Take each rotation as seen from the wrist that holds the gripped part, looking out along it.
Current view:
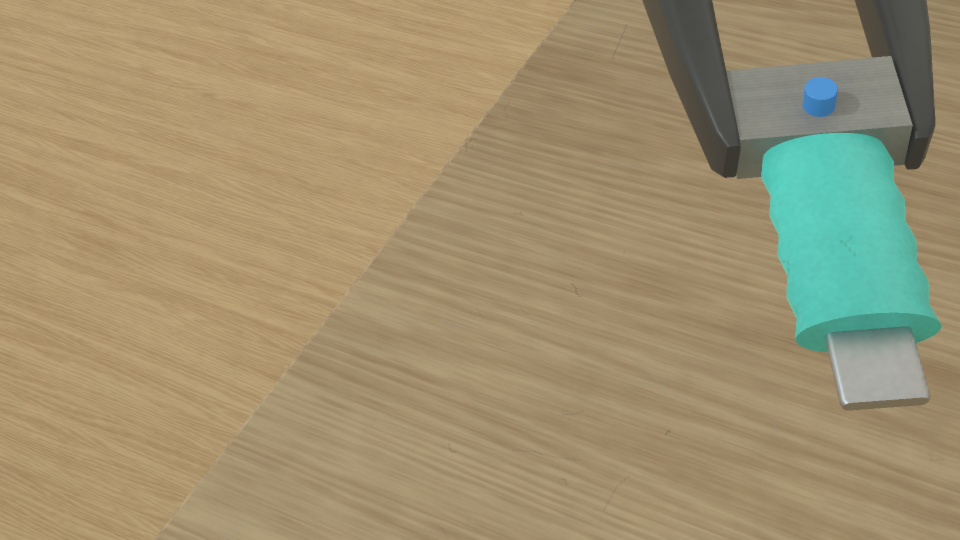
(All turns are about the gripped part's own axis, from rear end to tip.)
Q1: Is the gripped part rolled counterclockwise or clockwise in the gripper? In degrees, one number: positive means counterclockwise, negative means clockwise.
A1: -3
